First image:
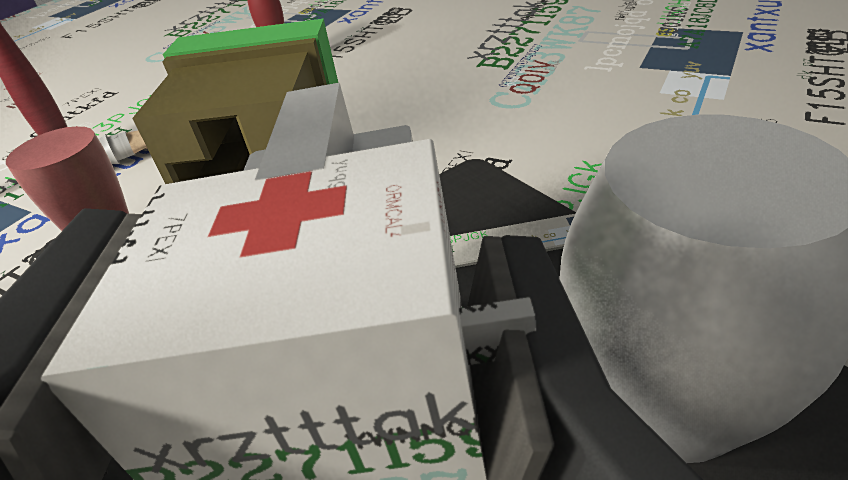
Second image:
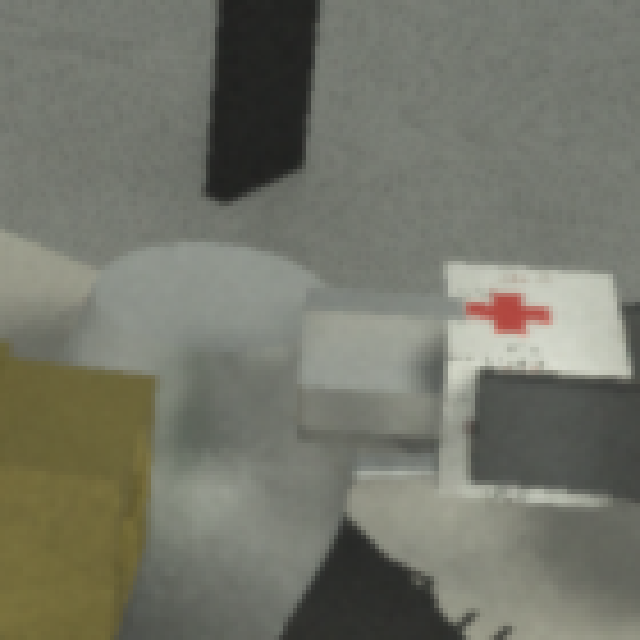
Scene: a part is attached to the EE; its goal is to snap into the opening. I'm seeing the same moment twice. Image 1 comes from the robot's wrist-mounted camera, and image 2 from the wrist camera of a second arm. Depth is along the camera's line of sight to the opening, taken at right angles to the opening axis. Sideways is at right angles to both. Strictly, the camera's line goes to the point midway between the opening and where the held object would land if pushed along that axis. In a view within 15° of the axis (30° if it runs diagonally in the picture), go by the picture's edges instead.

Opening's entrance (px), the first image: (236, 176)
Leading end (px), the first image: (336, 158)
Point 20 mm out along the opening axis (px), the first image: (212, 231)
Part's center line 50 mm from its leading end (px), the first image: (299, 395)
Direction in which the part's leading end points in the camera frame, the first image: [-0.05, -0.61, 0.79]
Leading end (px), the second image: (301, 365)
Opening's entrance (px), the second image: (134, 512)
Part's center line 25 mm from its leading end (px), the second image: (440, 375)
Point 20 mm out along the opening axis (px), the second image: (252, 528)
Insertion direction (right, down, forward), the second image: [-0.99, -0.13, 0.04]
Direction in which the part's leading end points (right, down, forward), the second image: [-1.00, -0.07, 0.02]
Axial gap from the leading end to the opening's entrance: 24 mm
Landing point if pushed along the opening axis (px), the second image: (169, 348)
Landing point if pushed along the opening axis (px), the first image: (349, 97)

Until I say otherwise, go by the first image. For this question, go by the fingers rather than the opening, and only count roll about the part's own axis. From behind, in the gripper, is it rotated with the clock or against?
against

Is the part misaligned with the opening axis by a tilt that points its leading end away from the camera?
Yes

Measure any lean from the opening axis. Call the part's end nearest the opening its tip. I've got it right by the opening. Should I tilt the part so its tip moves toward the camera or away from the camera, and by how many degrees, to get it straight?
Tip toward the camera, 3°

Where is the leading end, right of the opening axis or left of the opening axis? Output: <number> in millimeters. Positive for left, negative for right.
-17

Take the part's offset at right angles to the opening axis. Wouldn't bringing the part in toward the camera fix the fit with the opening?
No

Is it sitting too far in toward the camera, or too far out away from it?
Too far in toward the camera

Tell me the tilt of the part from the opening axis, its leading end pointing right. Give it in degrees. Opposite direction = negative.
-1

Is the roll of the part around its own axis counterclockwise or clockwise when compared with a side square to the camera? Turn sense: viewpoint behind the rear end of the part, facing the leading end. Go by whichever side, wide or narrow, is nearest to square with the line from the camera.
Counterclockwise

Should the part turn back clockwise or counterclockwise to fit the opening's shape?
clockwise

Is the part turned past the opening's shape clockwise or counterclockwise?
counterclockwise
